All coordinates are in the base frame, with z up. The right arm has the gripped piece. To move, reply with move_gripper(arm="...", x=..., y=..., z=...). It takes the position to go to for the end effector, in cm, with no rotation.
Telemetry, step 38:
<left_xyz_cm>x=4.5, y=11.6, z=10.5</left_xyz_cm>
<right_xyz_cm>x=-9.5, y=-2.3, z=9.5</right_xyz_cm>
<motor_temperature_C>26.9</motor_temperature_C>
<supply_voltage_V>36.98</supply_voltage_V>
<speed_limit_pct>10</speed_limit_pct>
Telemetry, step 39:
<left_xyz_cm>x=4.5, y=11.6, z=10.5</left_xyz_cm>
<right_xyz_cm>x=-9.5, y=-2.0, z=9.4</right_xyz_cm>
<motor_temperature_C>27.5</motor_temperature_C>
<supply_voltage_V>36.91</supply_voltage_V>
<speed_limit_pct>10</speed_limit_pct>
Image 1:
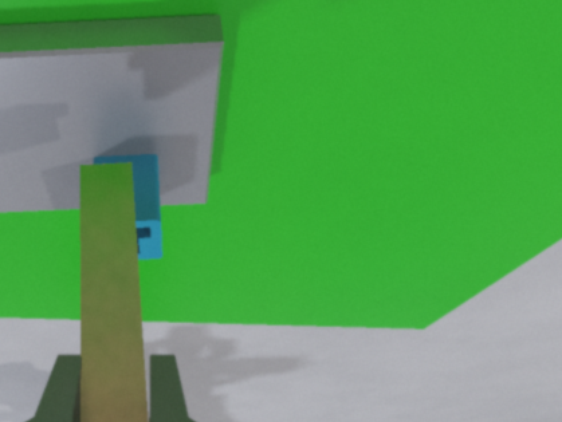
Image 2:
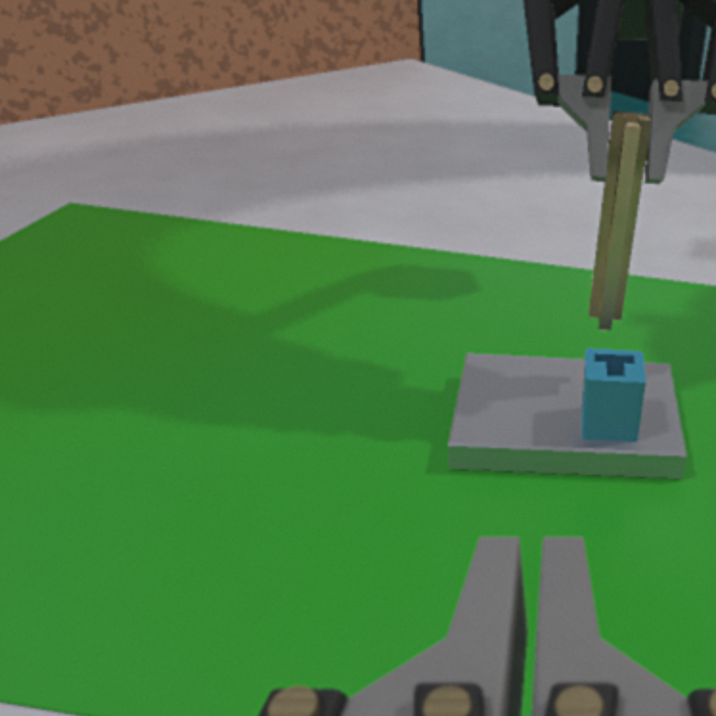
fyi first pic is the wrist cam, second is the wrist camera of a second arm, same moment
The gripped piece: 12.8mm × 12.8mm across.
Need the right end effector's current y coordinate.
-2.0 cm
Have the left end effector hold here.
move_gripper(arm="left", x=4.5, y=11.6, z=10.5)
